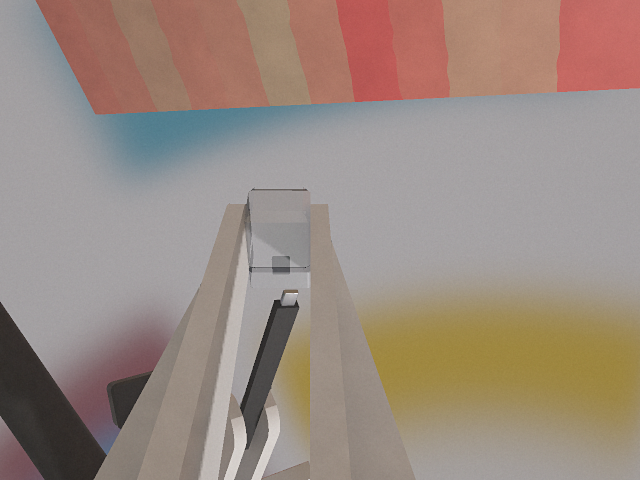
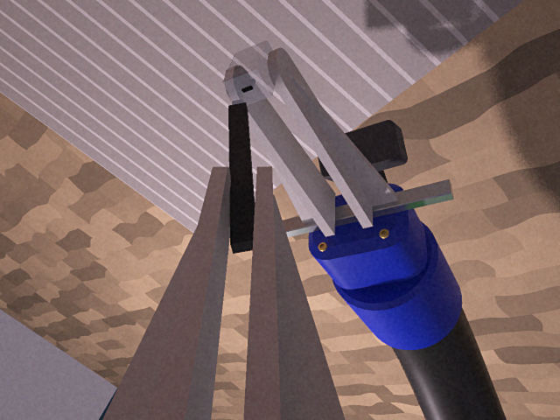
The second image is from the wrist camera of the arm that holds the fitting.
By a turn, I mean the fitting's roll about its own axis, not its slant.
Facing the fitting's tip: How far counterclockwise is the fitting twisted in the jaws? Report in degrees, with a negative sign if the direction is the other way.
-9.2
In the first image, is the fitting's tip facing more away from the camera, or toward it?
Toward
